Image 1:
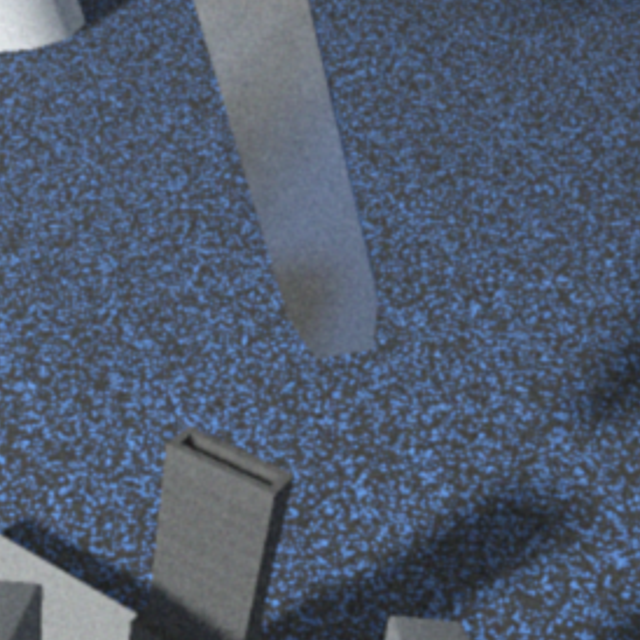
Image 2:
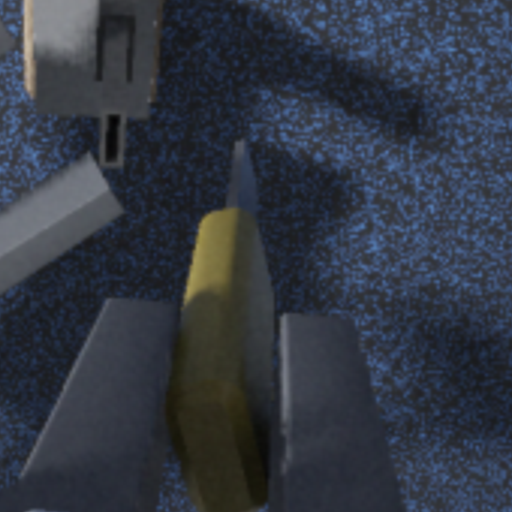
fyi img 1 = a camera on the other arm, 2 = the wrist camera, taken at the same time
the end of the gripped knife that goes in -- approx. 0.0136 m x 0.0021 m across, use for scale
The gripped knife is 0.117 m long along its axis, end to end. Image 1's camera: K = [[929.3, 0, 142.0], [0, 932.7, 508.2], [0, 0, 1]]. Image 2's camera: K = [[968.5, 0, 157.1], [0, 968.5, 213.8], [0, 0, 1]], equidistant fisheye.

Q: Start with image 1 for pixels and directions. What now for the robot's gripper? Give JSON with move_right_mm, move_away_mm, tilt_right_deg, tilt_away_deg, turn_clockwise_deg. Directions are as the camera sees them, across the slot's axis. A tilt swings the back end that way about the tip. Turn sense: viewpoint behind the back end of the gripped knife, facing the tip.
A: {"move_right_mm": -13.0, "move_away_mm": -28.3, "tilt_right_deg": 25, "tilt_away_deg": 0, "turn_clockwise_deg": 20}

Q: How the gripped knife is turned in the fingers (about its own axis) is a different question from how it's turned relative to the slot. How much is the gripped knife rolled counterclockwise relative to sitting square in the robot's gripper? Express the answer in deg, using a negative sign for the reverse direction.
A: +17
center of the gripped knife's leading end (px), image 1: (344, 352)
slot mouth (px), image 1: (229, 458)
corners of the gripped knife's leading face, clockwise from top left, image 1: (317, 355), (373, 345), (372, 349), (316, 359)
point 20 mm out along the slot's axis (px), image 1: (251, 328)
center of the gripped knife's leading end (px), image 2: (248, 158)
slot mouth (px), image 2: (112, 139)
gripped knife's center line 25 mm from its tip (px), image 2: (244, 196)
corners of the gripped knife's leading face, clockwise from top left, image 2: (241, 141), (246, 140), (254, 175), (250, 176)
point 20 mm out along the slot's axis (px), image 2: (110, 200)
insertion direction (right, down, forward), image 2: [-0.02, -0.71, 0.71]
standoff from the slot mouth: 3 mm
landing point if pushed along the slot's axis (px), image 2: (246, 149)
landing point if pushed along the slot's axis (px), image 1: (340, 370)
